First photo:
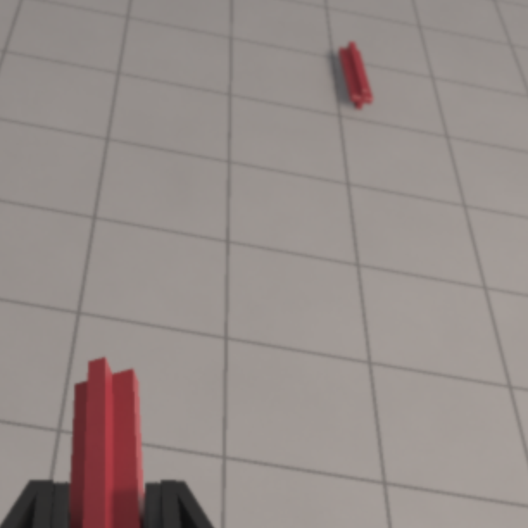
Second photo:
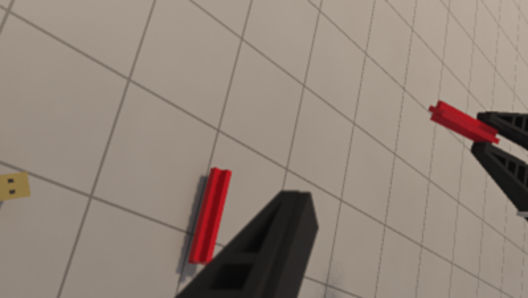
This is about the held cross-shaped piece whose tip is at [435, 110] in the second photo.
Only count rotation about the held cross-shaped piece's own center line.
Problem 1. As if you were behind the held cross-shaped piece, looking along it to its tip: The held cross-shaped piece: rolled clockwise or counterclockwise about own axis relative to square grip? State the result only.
counterclockwise
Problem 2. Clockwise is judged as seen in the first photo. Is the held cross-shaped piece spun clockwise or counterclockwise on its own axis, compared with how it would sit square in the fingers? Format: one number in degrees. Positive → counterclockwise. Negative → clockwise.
19
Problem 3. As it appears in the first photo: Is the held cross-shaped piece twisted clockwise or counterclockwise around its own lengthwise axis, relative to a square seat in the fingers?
counterclockwise
